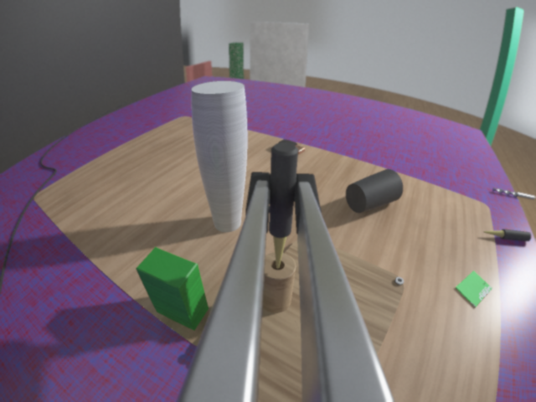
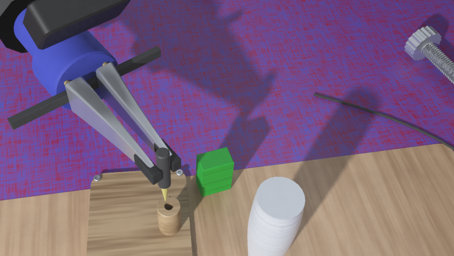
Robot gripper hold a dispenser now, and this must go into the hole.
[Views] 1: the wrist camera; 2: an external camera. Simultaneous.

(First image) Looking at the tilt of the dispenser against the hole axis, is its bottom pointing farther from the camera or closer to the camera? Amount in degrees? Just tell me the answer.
0°
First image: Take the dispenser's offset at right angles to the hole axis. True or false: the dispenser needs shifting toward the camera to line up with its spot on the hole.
False
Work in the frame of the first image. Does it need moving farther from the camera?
Yes.
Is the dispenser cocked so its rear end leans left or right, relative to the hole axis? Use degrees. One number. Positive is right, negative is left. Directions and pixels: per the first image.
0
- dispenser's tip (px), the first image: (277, 267)
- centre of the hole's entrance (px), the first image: (277, 264)
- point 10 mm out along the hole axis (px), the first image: (278, 251)
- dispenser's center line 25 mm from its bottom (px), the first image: (280, 229)
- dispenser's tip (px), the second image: (165, 200)
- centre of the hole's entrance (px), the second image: (168, 206)
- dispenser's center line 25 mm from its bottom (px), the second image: (164, 183)
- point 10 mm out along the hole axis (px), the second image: (168, 199)
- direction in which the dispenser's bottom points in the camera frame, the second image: [-0.06, 0.63, 0.77]
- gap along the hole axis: 3.1 mm
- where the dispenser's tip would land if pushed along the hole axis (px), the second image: (165, 202)
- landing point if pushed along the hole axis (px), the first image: (277, 271)
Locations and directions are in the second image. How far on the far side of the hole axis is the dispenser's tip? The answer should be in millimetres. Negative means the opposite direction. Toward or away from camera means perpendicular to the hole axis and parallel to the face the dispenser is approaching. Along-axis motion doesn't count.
+3.7
